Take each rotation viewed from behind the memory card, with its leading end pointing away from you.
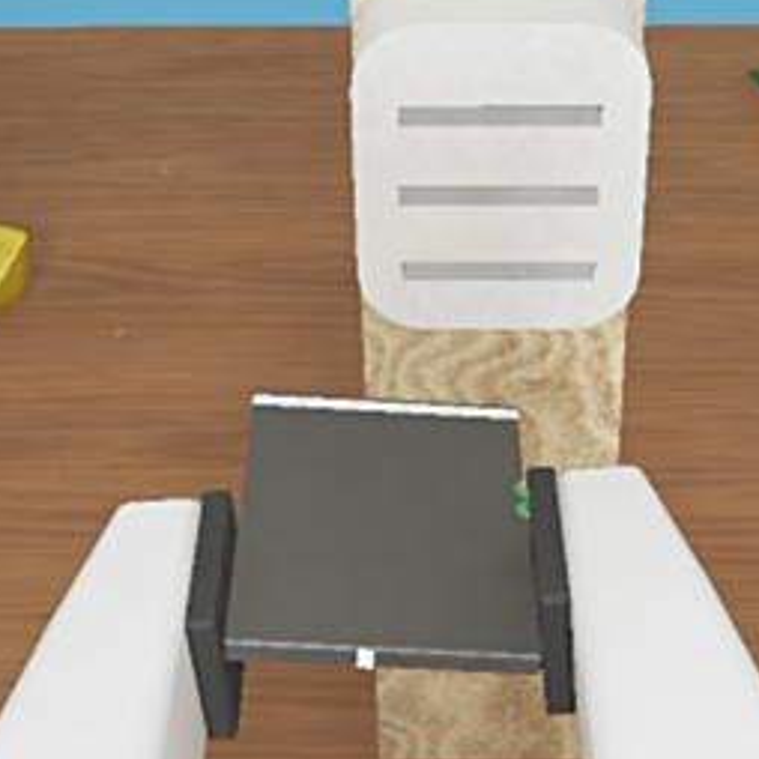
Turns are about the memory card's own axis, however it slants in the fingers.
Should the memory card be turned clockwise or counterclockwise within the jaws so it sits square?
counterclockwise

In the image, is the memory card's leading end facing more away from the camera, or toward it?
away
